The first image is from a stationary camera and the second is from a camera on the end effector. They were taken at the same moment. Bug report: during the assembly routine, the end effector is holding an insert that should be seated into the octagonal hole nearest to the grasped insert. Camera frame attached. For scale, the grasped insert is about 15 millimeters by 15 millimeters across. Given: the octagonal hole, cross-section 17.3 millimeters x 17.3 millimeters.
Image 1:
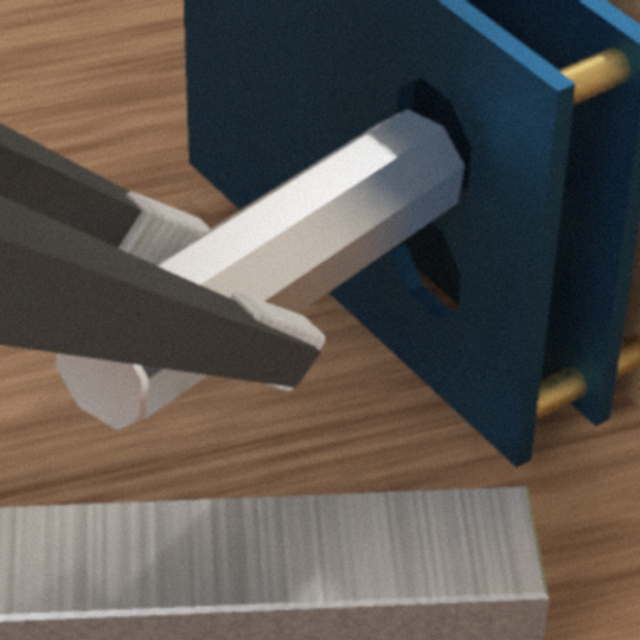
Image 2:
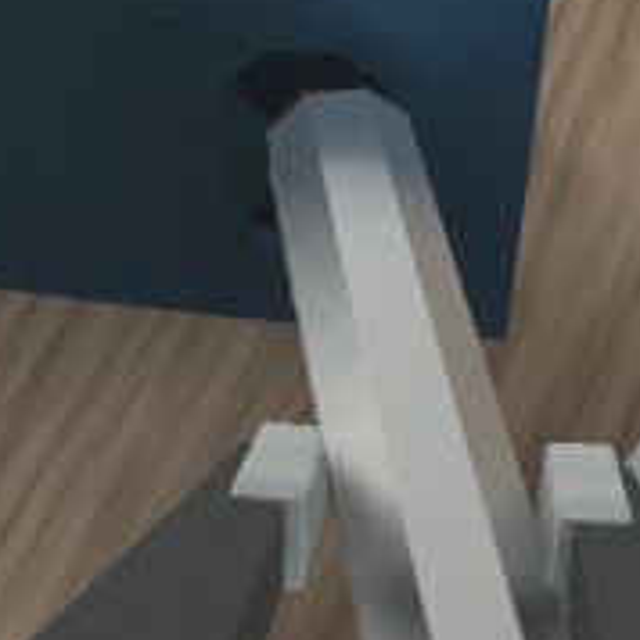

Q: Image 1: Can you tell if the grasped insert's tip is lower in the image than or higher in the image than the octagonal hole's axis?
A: Lower
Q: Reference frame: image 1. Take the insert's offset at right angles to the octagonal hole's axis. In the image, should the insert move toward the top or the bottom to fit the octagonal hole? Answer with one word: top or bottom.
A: top
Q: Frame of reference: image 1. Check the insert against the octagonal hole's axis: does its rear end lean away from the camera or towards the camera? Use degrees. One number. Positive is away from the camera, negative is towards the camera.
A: -17
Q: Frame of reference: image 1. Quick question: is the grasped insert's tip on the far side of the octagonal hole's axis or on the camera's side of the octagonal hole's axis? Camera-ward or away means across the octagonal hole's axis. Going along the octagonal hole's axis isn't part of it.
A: Camera's side
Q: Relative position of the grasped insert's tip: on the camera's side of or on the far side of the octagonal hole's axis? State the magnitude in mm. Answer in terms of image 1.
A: Camera's side, 3.0 mm
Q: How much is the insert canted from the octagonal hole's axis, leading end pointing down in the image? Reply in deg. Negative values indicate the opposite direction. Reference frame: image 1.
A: -7
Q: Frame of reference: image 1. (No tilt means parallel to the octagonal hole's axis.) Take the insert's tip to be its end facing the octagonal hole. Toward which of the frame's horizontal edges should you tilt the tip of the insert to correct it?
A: Toward the bottom edge
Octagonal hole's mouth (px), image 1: (432, 137)
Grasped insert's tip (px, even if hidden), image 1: (420, 161)
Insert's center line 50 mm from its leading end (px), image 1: (195, 309)
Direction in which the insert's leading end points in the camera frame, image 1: [0.63, -0.45, 0.63]
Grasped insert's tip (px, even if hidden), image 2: (337, 141)
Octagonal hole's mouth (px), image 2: (309, 105)
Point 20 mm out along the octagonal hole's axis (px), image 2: (281, 252)
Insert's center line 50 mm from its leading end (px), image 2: (439, 551)
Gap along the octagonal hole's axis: 5.2 mm
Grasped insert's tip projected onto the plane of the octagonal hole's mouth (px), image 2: (343, 105)
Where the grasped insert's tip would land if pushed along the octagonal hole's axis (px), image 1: (449, 148)
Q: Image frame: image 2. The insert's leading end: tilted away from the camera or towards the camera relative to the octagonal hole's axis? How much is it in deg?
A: Away, 10°
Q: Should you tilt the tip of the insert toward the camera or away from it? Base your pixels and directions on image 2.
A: toward
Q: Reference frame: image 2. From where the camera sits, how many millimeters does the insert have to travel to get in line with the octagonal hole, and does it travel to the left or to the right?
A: 3.7 mm, to the left
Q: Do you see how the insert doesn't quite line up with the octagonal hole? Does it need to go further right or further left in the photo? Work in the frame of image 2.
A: It needs to go further left.
